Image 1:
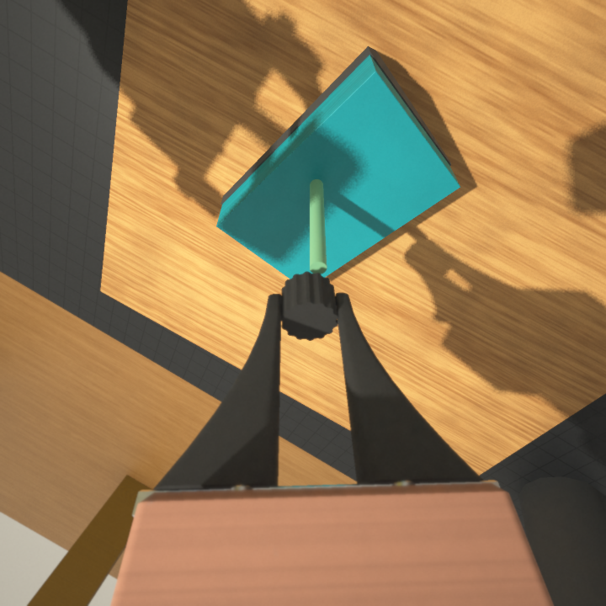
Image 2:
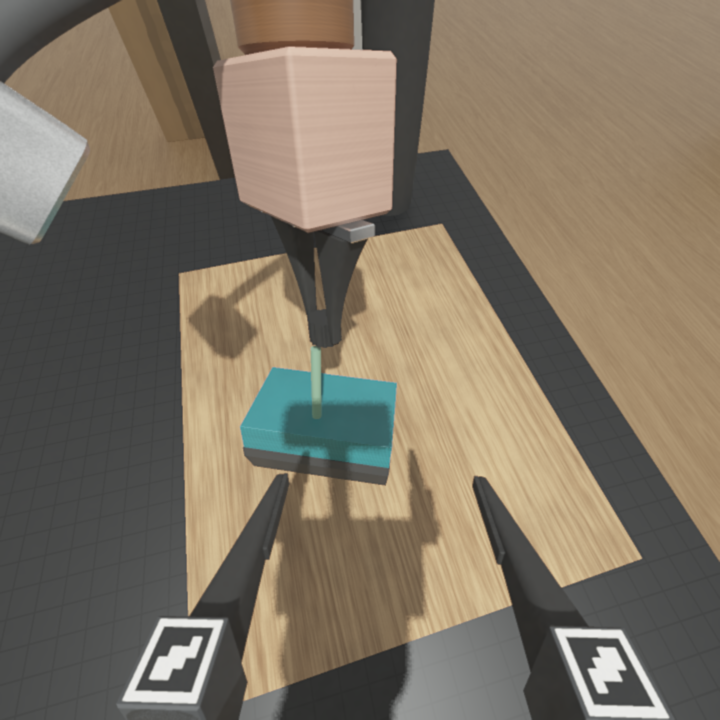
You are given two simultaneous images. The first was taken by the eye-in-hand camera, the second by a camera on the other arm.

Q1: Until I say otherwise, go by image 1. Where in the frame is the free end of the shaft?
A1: [318, 268]
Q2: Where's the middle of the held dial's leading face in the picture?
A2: [307, 291]
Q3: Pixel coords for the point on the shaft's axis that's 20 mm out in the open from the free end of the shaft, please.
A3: [319, 304]
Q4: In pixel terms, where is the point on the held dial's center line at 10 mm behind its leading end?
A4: [308, 309]
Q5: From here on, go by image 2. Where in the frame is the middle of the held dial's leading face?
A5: [325, 338]
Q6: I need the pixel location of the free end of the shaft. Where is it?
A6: [315, 348]
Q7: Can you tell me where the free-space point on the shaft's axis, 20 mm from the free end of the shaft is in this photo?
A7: [315, 323]
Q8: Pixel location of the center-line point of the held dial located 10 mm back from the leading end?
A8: [324, 326]
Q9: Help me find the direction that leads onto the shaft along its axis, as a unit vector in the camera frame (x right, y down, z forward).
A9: [-0.06, 0.81, 0.59]
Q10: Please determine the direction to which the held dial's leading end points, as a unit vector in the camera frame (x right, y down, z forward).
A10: [0.02, 0.80, 0.60]
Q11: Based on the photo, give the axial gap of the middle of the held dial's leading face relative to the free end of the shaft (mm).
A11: 8
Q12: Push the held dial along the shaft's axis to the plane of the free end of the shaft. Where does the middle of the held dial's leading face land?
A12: [325, 349]
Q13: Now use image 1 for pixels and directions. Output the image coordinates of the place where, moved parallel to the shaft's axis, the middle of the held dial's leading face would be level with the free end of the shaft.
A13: [308, 277]
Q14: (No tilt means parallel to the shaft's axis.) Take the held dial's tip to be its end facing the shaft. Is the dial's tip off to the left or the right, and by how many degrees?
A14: The left, 2°
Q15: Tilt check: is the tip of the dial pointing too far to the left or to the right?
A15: left
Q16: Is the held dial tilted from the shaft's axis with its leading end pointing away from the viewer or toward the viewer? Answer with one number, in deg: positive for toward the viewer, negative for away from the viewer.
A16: -4
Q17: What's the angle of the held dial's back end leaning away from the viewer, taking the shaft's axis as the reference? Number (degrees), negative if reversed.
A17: -4
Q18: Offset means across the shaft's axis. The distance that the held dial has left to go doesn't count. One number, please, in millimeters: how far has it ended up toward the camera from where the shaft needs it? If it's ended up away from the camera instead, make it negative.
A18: -5 mm
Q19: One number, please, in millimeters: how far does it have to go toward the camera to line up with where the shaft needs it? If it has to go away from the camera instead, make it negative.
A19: +5 mm
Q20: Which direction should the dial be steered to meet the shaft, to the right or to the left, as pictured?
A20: It should be steered to the right.
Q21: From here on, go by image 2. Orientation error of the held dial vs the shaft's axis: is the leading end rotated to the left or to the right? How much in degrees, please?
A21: 4 degrees right
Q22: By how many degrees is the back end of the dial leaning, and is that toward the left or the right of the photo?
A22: 4°, toward the left.
